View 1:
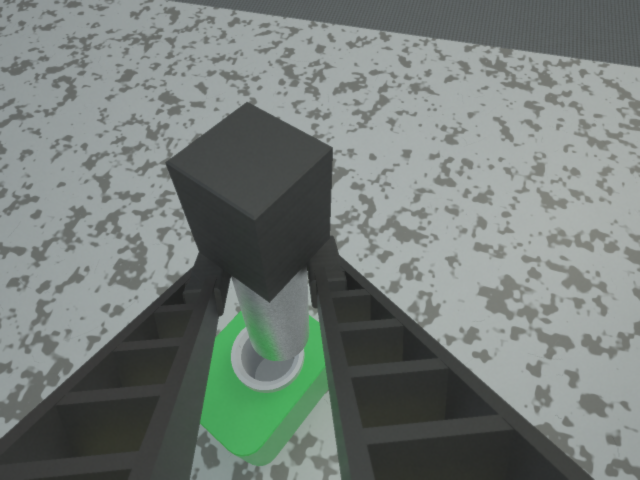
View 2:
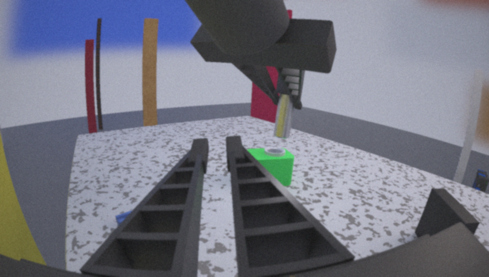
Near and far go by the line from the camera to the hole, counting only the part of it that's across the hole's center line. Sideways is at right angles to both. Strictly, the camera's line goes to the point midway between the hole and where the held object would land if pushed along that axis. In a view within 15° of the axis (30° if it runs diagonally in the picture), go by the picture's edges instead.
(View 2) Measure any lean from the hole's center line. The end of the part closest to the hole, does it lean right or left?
It leans left.
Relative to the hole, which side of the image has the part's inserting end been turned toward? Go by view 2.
Left
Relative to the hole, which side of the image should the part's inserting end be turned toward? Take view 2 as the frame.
Right
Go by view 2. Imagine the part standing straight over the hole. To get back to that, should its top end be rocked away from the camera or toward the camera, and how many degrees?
Toward the camera, 3 degrees.
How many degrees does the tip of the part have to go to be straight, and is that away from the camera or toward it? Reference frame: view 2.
3°, away from the camera
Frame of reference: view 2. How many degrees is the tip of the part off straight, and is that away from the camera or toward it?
3°, toward the camera
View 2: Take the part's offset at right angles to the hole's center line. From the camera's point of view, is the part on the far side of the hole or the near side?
The near side
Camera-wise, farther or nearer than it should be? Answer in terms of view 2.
Nearer
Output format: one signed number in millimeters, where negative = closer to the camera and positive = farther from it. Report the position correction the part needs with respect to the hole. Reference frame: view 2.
3.0
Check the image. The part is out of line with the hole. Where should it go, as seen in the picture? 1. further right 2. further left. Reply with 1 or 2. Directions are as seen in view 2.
2
